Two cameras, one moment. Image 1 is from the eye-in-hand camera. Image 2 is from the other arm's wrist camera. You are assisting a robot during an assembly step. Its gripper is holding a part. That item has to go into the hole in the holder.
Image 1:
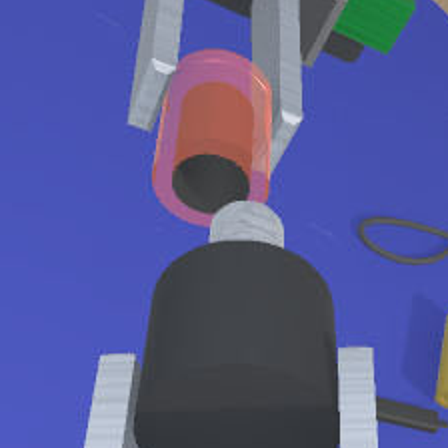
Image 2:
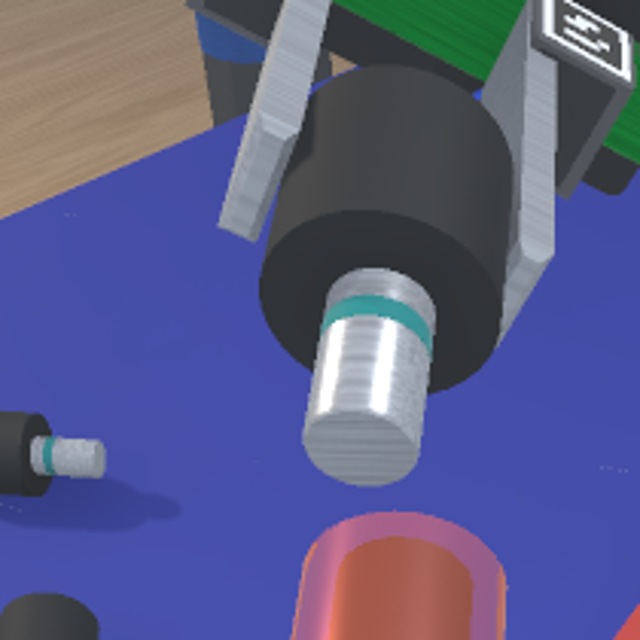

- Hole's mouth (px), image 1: [211, 185]
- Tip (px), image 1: [247, 229]
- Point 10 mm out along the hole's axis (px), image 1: [207, 222]
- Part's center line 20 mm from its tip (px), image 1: [244, 305]
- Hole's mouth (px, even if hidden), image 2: [405, 585]
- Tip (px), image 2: [360, 450]
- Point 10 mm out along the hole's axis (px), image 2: [412, 519]
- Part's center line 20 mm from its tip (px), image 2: [379, 321]
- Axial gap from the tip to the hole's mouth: 14.8 mm
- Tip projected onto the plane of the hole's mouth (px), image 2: [346, 546]
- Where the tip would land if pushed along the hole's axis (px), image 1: [250, 173]

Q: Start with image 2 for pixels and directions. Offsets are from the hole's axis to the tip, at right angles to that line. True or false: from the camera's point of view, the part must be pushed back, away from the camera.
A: True

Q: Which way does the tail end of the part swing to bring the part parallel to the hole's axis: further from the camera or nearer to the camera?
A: Further

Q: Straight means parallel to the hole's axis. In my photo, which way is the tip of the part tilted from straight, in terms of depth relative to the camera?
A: Away from the camera

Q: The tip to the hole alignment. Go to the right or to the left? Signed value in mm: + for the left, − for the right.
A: -6.6

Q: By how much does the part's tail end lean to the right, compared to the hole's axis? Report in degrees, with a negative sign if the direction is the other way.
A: 1

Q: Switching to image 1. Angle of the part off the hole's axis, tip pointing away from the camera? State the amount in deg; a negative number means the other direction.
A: 7

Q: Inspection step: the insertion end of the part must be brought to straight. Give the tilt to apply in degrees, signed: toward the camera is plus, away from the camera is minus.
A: 7°

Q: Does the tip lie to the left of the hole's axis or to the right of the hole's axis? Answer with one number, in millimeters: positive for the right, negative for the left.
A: 7.1
